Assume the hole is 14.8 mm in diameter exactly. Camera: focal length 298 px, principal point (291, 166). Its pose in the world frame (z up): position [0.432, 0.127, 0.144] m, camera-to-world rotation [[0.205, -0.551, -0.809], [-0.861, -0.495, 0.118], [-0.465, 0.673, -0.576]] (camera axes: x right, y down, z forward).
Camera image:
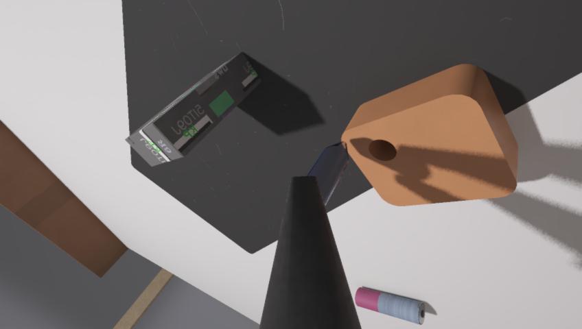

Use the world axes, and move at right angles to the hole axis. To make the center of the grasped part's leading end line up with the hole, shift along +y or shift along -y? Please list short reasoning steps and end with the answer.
Move right ≈ 19.5 mm, along [0.08, -1.00, 0.00]
Move to the far side ≈ -2.8 mm, along [-1.00, -0.08, 0.00]
y: 19.5 × -1.0 + -2.8 × -0.08 = -19.3 mm
Final answer: -y
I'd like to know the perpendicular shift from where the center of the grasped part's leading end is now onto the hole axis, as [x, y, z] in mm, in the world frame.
[4.3, -19.2, 0.0]
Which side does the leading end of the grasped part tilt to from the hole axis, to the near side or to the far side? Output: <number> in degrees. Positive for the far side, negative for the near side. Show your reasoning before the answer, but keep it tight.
Leading end at (343, 144)
30 mm back along its center line: (322, 178)
If it were straight, that would be at (320, 183)
The difference has a component of 4.9 px to the near side
At about 1.25 px/mm, that's 4.9 / 1.25 = 3.9 mm
Its tail end leans asin(3.9 / 30) = 7° that way, so its leading end points to the far side
Final answer: 7
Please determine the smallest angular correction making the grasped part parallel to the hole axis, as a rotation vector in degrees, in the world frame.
[1, -8, 0]
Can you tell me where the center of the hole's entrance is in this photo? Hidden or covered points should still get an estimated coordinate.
(382, 150)
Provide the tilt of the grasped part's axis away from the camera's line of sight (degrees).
38 deg
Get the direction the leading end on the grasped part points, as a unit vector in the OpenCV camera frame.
[0.44, -0.59, 0.68]
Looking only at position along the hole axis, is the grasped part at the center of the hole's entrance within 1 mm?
No
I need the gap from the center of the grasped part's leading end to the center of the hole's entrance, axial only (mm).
5.2 mm
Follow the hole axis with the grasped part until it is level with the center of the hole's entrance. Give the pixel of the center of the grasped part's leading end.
(347, 138)
